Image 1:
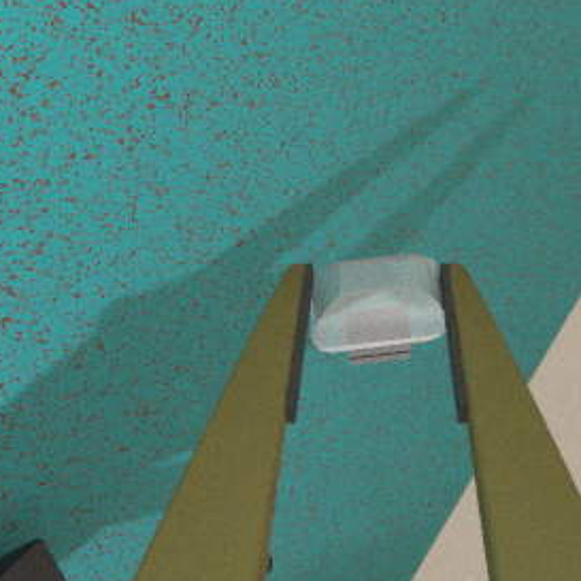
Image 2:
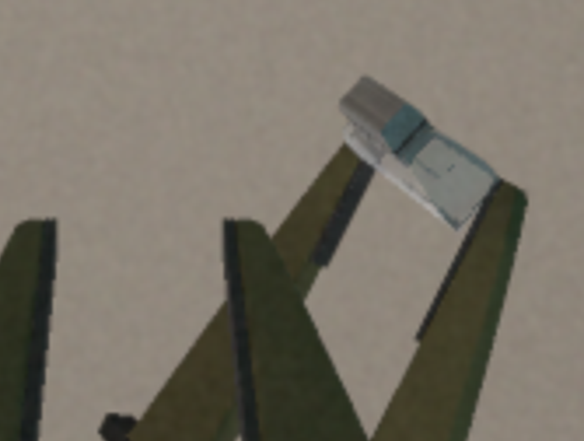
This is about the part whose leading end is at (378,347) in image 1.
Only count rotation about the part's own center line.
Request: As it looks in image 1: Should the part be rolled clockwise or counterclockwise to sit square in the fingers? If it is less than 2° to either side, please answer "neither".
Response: clockwise

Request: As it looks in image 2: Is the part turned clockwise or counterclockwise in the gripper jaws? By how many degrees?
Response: clockwise, 7°
